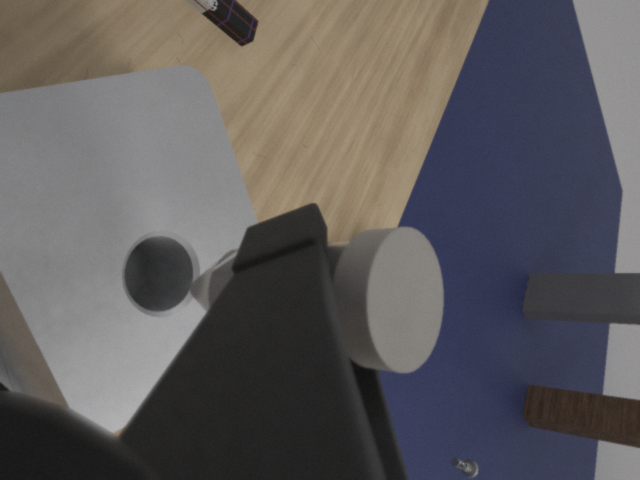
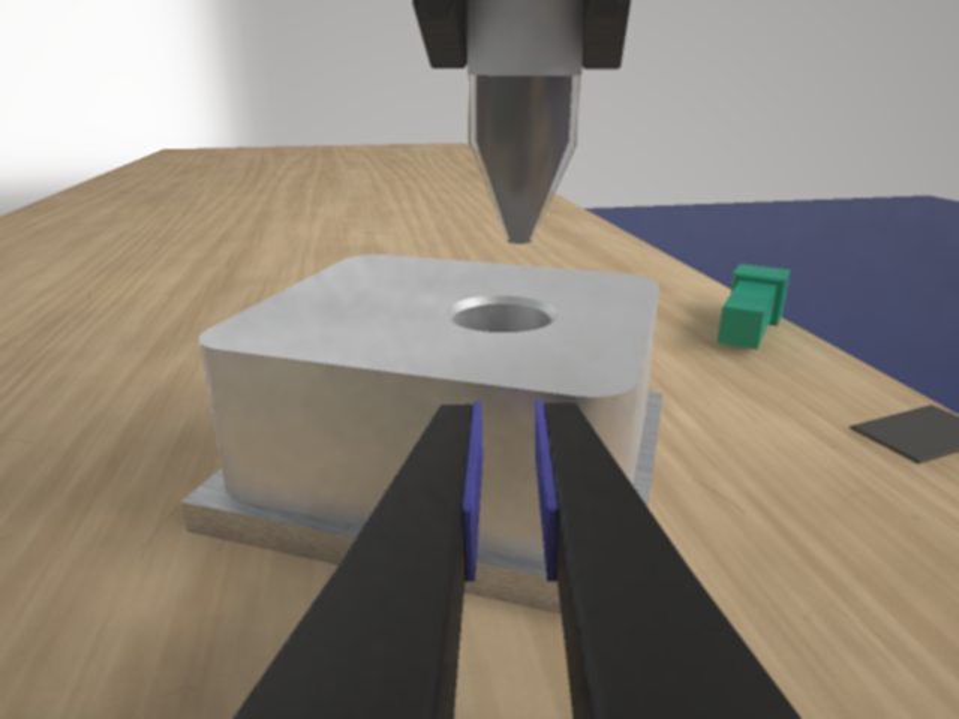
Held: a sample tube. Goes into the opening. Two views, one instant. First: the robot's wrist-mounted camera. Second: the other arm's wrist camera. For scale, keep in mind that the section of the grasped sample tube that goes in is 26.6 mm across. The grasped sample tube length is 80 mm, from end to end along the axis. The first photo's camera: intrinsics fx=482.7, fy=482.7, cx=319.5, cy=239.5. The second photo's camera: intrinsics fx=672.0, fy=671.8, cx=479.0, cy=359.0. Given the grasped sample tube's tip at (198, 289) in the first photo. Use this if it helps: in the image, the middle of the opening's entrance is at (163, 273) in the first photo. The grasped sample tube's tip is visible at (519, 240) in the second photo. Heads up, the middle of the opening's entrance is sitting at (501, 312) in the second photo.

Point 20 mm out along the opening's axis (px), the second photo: (502, 240)
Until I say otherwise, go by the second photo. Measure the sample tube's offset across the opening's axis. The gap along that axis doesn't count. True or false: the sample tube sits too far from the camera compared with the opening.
False
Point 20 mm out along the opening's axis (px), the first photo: (196, 273)
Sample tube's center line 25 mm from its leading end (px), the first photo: (247, 291)
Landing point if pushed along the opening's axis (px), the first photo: (164, 288)
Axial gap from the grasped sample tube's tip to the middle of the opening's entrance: 21 mm
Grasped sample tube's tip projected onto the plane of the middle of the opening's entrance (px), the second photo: (517, 316)
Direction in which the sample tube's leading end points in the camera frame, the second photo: [0.00, 0.92, 0.40]
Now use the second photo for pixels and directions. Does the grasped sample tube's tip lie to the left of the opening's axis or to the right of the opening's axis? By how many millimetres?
4 mm right
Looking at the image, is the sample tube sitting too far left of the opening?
No
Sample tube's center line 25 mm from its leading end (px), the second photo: (522, 139)
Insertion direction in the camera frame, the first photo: [-0.75, 0.05, 0.66]
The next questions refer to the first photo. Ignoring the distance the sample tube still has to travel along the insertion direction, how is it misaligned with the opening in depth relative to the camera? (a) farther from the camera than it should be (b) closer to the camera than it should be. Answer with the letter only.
a
